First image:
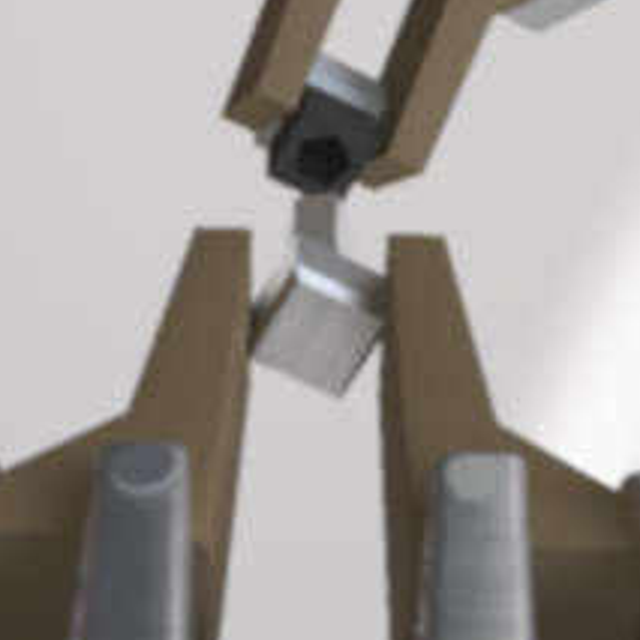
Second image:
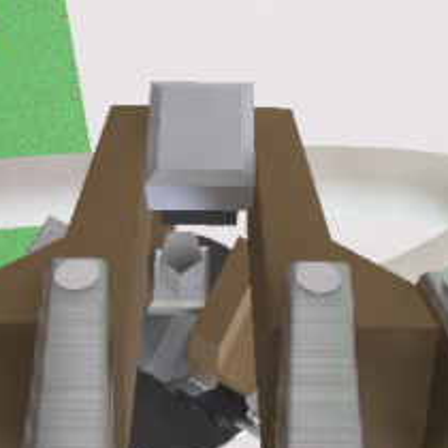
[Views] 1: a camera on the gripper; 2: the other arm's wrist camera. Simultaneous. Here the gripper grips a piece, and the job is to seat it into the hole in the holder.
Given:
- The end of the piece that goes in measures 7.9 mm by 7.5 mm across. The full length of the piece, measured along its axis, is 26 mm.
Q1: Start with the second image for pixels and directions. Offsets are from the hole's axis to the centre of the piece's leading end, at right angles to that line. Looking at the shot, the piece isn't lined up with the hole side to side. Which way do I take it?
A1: Right
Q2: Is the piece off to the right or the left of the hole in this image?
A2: The left
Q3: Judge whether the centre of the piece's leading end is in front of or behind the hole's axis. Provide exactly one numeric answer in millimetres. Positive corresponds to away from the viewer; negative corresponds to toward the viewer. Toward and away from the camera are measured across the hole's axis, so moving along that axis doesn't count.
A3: -2.8
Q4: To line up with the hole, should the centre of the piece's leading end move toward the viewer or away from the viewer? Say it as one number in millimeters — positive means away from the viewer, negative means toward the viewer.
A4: 2.8
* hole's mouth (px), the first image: (322, 160)
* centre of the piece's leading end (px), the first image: (318, 220)
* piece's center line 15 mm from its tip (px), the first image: (318, 283)
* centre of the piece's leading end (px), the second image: (181, 250)
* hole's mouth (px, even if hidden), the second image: (199, 187)
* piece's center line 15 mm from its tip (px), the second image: (179, 271)
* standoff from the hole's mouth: 25.5 mm
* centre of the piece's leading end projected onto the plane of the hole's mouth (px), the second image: (179, 205)
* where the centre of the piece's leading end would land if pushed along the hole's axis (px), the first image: (313, 134)
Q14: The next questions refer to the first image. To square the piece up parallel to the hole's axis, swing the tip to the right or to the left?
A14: left
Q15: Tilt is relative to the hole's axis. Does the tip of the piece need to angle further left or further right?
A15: Further left
